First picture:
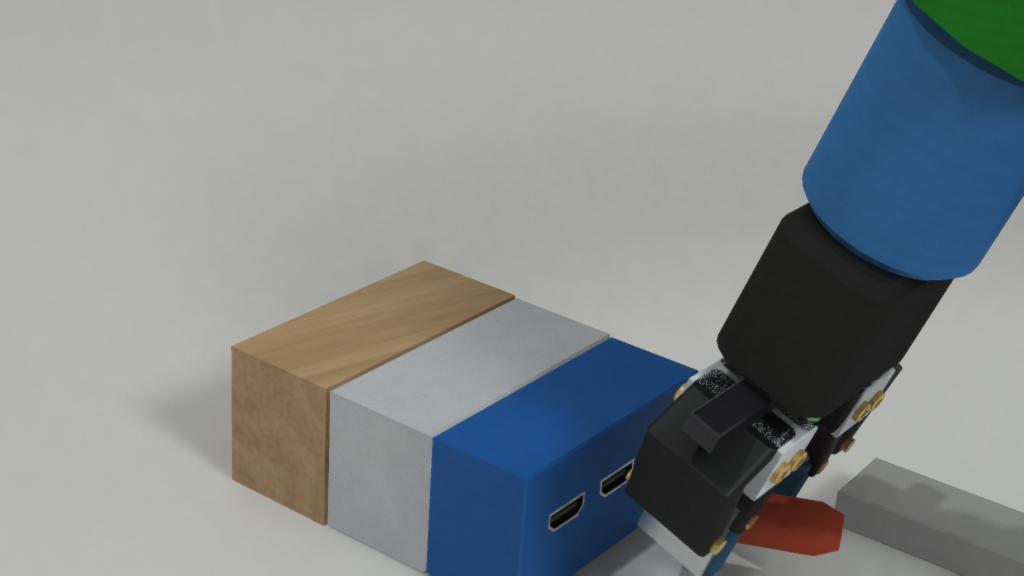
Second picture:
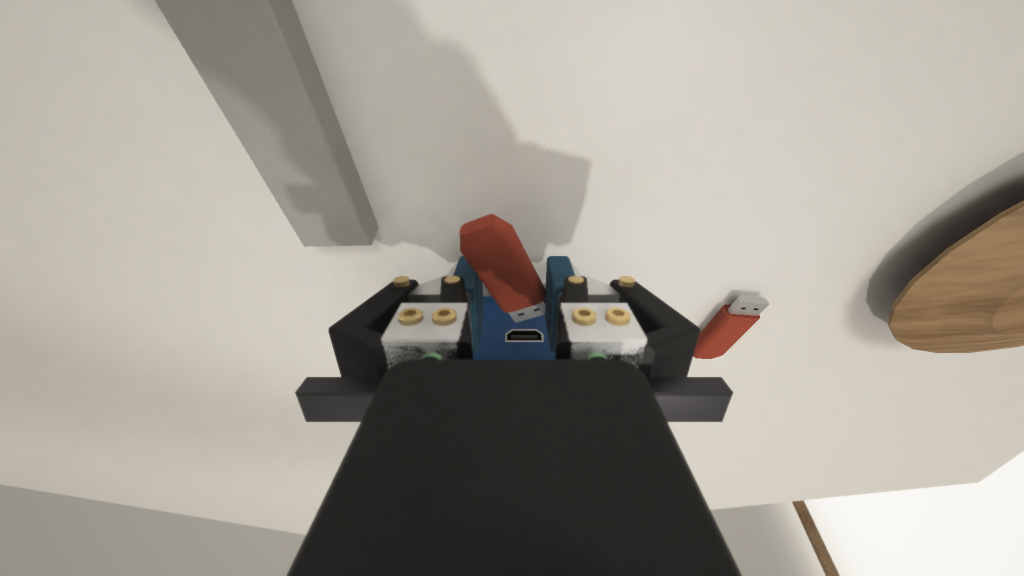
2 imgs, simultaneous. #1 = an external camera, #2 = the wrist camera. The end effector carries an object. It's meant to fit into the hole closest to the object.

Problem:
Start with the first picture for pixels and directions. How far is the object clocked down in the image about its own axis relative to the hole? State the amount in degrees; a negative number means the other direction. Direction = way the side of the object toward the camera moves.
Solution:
3
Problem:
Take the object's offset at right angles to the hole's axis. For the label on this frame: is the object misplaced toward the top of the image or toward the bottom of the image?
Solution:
Bottom
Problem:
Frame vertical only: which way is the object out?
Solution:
Toward the bottom
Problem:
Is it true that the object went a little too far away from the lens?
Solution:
No
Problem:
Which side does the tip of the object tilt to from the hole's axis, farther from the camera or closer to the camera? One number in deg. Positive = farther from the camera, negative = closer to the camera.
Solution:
-17
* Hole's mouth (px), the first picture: (616, 479)
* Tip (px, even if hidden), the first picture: (660, 501)
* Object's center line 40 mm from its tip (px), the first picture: (813, 527)
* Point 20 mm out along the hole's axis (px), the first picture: (679, 506)
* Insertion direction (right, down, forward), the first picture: [-0.79, -0.30, 0.53]
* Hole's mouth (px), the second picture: (524, 335)
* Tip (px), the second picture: (532, 313)
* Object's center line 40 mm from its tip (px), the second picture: (487, 241)
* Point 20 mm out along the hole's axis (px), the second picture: (525, 305)
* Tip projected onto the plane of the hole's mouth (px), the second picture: (530, 337)
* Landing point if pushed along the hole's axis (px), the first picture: (611, 480)
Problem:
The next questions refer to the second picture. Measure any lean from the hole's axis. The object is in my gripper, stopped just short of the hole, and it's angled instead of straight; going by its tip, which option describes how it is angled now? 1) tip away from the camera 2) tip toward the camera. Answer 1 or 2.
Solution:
1
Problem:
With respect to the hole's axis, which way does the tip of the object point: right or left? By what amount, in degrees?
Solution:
Right, 22 deg
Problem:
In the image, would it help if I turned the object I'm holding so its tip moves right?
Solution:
No
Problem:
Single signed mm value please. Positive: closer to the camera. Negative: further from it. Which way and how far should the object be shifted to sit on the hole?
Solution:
-0.8
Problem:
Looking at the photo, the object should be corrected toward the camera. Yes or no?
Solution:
No
